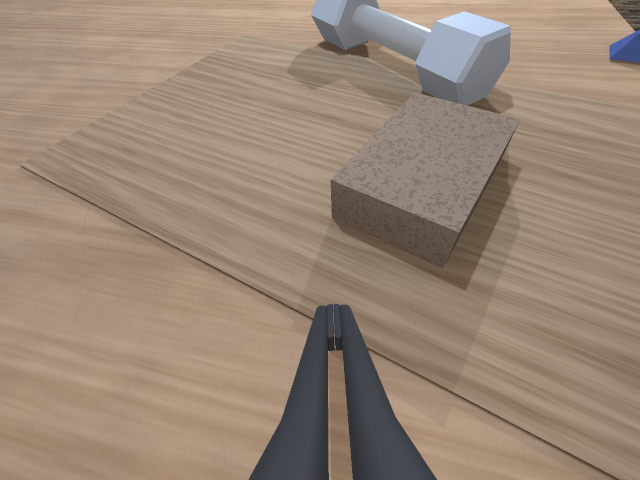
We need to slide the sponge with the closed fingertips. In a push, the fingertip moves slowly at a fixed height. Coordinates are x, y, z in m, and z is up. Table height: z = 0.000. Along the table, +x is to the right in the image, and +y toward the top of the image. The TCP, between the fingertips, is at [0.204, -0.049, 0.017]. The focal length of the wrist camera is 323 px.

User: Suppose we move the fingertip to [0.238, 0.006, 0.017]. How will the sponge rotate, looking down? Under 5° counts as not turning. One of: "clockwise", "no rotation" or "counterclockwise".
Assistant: no rotation

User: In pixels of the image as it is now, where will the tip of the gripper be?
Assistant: [398, 208]

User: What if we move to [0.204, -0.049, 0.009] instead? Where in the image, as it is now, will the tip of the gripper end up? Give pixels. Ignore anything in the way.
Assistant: [333, 318]

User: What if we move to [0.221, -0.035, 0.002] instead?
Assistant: [370, 297]
